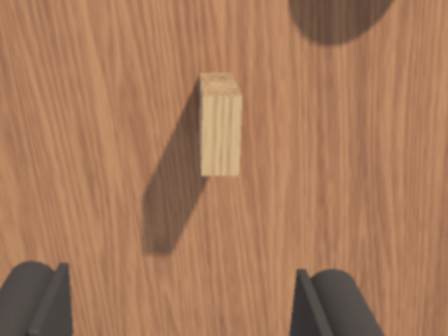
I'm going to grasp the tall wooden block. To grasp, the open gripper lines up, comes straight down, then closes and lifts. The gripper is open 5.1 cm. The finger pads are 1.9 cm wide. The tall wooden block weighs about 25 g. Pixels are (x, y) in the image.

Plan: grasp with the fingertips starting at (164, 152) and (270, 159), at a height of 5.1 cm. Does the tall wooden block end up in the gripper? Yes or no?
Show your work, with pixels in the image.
Way in: clear.
The fingers overlap it by 2.0 cm from their tips.
Width at the pads: 1.6 cm
Once gripped, the pads press on it head-on.
Weight: about 25 g
Center of mass: (217, 119), 1.3 cm horizontally from the middle of where it's gripped
The pads can hold that.
Answer: Yes
